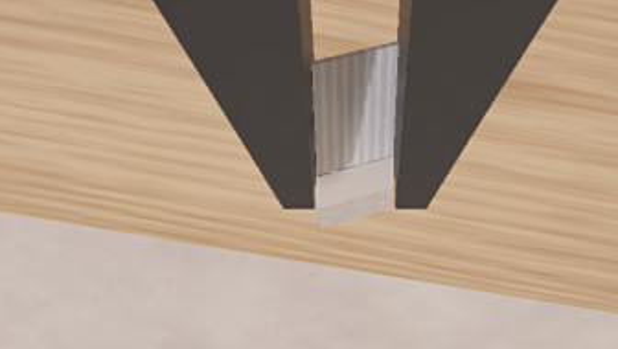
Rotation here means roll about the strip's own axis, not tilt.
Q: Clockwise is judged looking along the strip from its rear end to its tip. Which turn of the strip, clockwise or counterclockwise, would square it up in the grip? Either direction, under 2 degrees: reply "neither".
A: Clockwise
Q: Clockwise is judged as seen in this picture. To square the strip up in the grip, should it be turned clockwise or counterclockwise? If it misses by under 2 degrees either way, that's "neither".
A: Clockwise
